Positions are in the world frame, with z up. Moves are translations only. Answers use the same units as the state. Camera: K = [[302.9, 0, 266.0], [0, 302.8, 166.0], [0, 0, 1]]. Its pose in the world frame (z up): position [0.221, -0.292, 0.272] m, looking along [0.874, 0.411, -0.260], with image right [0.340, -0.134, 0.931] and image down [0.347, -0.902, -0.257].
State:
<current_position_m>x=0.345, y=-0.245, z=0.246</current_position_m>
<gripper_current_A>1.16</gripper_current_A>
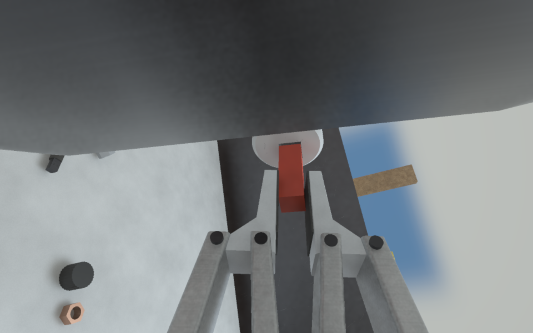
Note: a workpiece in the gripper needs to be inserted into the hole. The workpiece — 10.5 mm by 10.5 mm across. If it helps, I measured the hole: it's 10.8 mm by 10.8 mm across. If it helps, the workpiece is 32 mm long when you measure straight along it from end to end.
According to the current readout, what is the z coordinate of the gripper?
0.246 m

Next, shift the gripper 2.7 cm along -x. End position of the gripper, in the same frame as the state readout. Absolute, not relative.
x=0.318, y=-0.245, z=0.246
